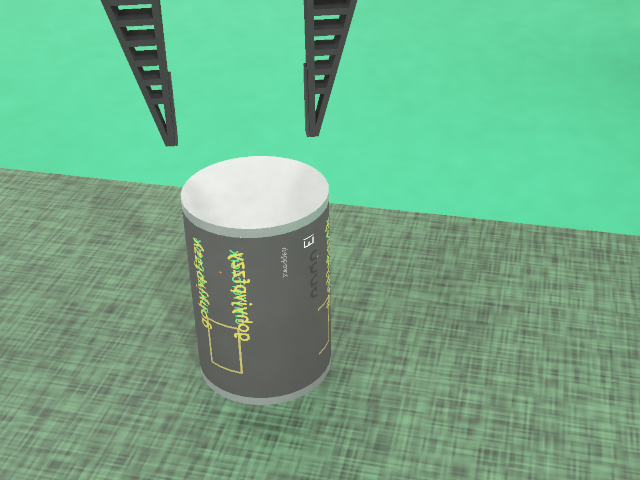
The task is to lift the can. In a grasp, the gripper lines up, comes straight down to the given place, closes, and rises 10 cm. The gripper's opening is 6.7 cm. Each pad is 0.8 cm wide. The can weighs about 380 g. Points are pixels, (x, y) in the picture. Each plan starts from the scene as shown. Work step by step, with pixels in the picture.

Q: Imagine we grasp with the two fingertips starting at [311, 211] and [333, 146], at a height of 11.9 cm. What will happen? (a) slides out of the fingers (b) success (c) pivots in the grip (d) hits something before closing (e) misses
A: Way in: clear.
Between the pads: nothing. They close 0.9 cm short of it.
Answer: e

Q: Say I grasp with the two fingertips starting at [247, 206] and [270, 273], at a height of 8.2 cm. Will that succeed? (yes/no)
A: Way in: a finger hits the can at [275, 225].
Answer: no
